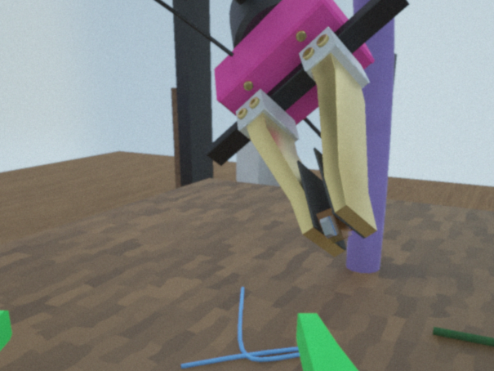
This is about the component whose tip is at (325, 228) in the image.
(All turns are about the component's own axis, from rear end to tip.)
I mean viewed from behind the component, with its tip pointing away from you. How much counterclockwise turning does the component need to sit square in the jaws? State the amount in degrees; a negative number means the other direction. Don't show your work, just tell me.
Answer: -12
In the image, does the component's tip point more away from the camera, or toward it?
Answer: Toward
